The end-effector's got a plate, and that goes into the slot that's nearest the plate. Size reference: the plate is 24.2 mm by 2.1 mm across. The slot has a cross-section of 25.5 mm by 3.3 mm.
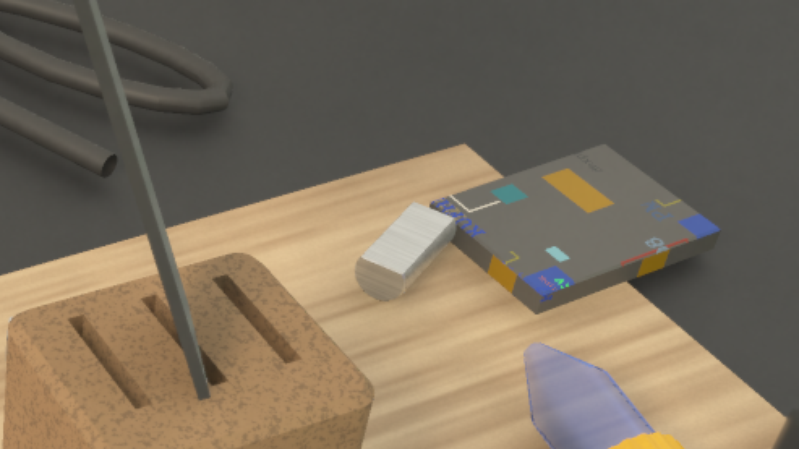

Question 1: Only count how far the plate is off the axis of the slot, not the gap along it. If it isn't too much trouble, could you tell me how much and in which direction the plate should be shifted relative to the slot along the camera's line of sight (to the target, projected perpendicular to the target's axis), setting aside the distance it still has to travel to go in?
3.9 mm away from the camera
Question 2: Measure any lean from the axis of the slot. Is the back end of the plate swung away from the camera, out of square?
No
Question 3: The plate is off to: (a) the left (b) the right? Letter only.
b
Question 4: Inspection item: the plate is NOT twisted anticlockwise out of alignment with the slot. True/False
True
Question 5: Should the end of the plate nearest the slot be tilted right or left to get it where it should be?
left
